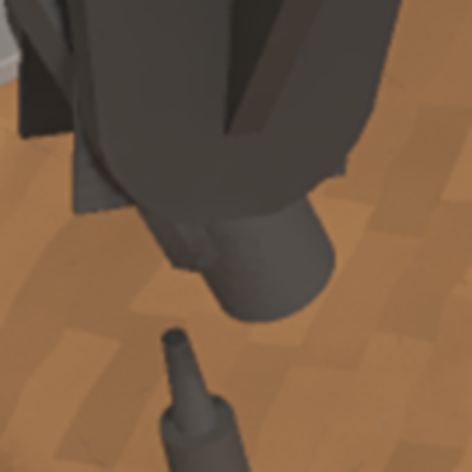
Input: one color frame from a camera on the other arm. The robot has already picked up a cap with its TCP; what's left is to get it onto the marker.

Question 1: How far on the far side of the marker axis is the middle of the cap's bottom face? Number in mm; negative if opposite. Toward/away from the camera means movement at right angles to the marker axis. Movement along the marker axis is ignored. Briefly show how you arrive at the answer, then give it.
Lower end at [276, 275], marker at [174, 336]
Gap along the axis ≈ 1.4 mm
Pushed straight on, it lands at [279, 287]
Its miss has a component of 25.1 px away from the camera
Scale that way ≈ 7.42 px/mm
Offset = 25.1 / 7.42 = 3.4 mm
Answer: 3.4

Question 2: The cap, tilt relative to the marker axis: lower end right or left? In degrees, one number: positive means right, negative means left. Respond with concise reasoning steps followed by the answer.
Lower end at [276, 275]
10 mm back along its center line: [234, 200]
If it were straight, that would be at [258, 190]
The difference has a component of 26.4 px left
At about 11.61 px/mm, that's 26.4 / 11.61 = 2.3 mm
Its top leans asin(2.3 / 10) = 13° that way, so its lower end points right
Answer: 13

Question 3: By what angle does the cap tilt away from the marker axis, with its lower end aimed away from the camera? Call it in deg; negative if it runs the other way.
2
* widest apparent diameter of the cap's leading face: 129 px
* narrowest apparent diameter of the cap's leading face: 87 px
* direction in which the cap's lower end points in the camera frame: [0.29, 0.59, 0.75]
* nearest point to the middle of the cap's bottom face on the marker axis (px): [171, 325]
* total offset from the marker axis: 10.7 mm
